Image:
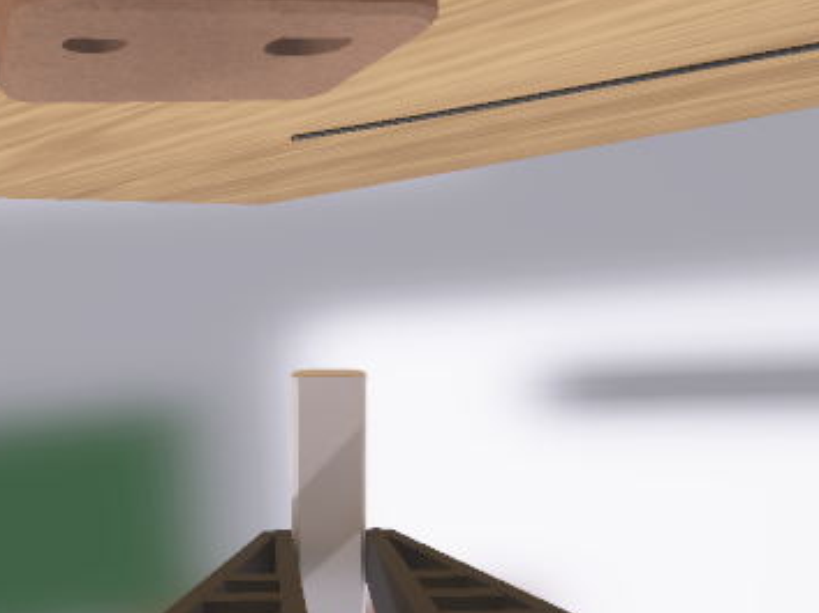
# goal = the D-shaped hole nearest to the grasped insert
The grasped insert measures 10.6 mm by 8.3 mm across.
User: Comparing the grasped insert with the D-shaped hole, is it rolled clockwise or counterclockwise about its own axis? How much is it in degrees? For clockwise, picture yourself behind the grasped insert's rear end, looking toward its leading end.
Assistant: counterclockwise, 18 deg
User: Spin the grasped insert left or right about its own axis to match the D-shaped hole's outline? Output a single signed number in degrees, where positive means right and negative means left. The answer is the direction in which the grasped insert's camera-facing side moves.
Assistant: 18
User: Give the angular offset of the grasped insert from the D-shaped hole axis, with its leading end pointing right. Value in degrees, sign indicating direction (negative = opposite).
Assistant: 3
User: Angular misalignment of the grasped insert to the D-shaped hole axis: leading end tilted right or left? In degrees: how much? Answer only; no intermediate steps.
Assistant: right, 3 deg
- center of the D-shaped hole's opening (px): (308, 45)
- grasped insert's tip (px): (328, 372)
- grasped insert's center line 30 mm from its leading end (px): (328, 581)
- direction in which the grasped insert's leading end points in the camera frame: [-0.02, -0.97, -0.23]
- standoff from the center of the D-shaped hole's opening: 41.7 mm
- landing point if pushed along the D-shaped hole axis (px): (308, 45)
